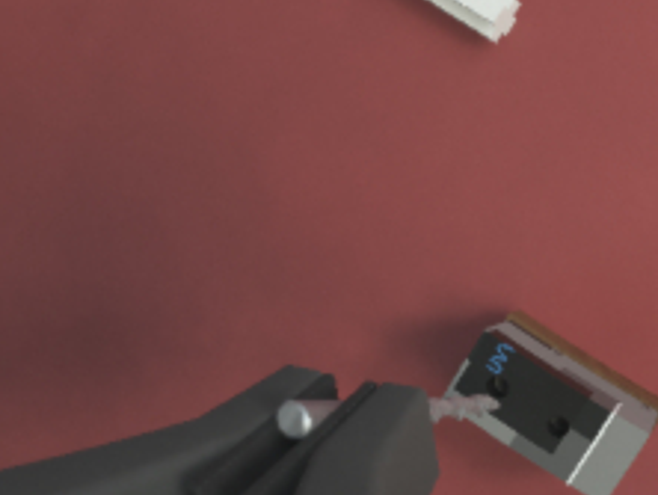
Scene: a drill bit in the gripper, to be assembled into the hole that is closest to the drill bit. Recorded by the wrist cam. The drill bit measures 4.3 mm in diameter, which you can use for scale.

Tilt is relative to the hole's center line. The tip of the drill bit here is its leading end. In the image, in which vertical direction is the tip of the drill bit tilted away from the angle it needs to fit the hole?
Down
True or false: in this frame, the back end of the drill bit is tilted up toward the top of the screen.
True
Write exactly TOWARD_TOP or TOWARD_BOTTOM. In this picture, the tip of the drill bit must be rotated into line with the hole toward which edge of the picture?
TOWARD_TOP
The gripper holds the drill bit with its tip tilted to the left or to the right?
The tip is tilted to the right.
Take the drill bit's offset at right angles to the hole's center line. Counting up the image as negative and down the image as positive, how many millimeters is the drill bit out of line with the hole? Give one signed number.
+2 mm
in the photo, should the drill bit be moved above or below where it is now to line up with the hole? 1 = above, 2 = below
1
